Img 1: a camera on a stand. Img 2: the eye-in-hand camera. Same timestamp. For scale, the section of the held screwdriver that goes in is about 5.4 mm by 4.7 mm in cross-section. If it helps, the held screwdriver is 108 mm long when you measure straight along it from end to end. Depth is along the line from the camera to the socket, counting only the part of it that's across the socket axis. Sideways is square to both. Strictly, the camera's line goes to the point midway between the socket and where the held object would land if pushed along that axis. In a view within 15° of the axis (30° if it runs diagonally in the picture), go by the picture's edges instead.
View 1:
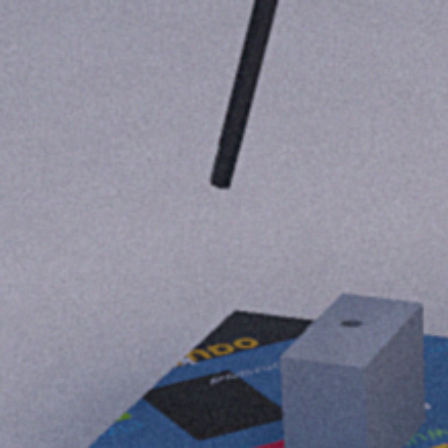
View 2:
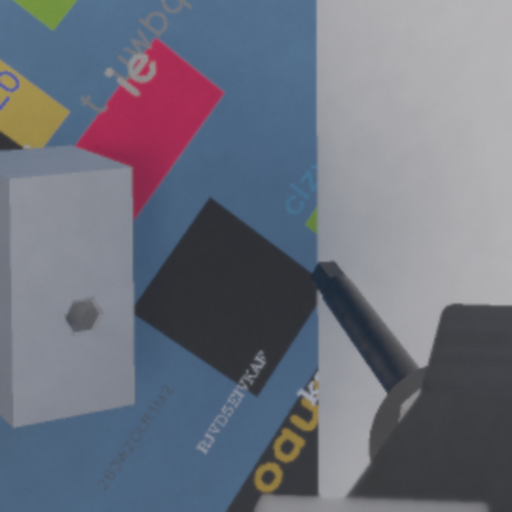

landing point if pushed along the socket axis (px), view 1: (228, 323)
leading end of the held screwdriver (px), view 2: (326, 274)
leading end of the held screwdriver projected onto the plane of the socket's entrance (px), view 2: (234, 237)

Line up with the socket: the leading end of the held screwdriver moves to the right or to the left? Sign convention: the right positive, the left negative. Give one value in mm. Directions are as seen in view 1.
30
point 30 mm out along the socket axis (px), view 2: (148, 358)

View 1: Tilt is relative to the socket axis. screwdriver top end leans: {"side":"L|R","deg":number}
{"side":"R","deg":16.7}

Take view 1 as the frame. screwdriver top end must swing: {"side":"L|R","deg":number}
{"side":"L","deg":16.7}
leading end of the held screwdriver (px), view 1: (219, 185)
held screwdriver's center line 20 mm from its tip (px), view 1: (239, 107)
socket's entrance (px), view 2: (83, 316)
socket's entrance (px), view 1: (352, 322)

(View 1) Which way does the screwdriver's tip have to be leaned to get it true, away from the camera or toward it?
Toward

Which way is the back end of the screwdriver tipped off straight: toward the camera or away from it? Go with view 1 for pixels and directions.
The back end is tipped toward the camera.
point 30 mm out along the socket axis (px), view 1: (348, 204)
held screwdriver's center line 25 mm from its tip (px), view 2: (359, 320)

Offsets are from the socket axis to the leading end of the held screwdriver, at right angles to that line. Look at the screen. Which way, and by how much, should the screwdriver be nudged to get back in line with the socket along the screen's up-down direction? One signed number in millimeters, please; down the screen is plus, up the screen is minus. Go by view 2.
+24 mm

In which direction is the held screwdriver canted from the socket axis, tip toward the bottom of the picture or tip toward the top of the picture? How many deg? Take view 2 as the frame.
11.2° up

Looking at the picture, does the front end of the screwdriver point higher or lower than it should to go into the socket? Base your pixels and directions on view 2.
higher
